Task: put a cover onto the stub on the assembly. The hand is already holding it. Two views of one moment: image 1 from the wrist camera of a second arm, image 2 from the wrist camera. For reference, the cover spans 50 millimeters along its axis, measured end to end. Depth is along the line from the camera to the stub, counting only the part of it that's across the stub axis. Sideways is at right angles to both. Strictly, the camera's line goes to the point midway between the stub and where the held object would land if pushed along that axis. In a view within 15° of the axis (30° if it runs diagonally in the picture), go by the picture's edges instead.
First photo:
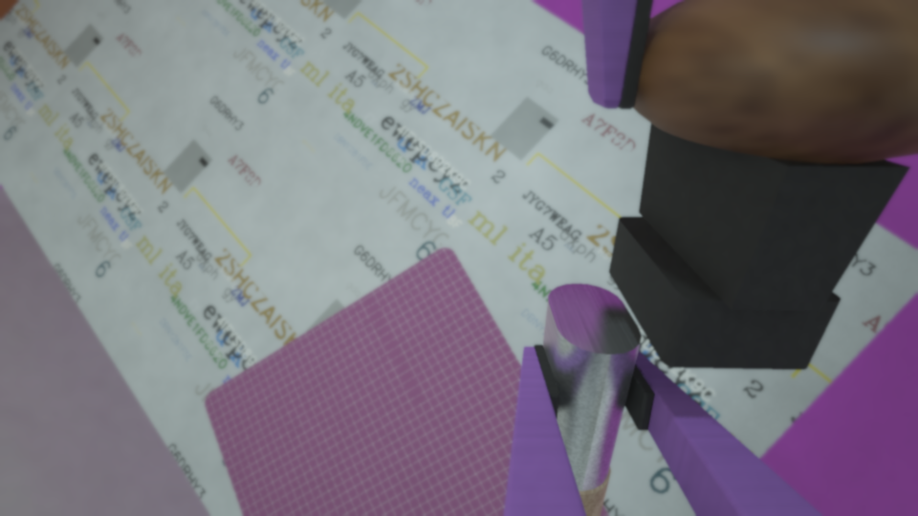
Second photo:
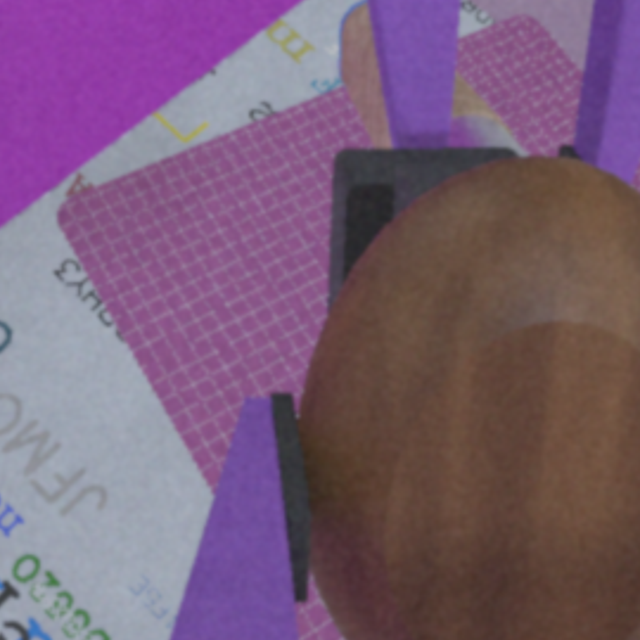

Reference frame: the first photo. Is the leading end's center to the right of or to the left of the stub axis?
right

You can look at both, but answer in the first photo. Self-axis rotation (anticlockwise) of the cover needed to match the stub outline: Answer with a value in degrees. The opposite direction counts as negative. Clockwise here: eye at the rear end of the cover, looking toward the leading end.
1

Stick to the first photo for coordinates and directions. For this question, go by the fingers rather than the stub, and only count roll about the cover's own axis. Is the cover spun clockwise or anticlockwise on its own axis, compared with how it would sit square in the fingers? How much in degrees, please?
0 degrees

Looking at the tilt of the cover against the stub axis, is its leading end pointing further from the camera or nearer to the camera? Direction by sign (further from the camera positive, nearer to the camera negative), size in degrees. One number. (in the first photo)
0

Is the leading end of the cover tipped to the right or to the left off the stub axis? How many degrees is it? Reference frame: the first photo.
0 degrees
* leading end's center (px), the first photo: (691, 311)
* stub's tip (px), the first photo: (591, 314)
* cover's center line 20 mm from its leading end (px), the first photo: (722, 210)
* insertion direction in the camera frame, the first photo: [0.00, 0.89, 0.46]
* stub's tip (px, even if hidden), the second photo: (533, 286)
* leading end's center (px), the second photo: (417, 265)
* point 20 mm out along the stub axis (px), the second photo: (585, 364)
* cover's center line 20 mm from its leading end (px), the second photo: (453, 343)
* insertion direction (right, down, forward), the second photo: [-0.01, -0.35, 0.94]
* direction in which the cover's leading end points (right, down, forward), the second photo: [-0.01, -0.35, 0.94]
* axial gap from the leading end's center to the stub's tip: 0.0046 m
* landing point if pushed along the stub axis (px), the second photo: (411, 250)
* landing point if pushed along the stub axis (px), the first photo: (685, 331)

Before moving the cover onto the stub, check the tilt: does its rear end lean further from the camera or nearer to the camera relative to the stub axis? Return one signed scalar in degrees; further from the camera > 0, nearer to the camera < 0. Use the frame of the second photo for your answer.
0
